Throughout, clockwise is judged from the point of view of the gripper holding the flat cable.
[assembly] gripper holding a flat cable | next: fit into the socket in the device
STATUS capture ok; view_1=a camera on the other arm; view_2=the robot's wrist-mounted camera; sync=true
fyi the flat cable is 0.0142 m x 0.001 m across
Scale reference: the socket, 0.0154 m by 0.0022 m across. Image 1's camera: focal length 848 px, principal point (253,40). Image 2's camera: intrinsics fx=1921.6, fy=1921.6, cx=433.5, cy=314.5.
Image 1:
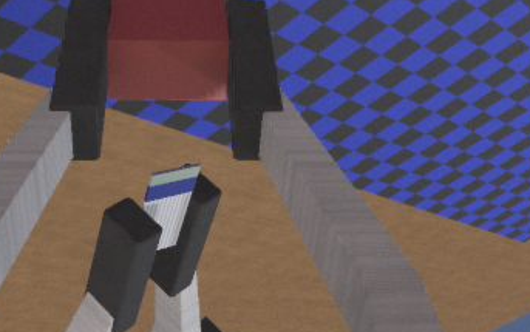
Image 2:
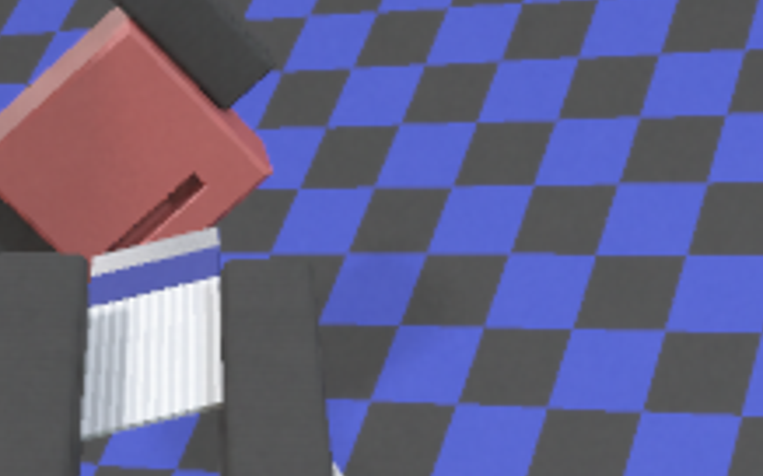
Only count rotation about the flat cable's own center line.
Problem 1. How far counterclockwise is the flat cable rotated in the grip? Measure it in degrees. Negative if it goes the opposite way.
18
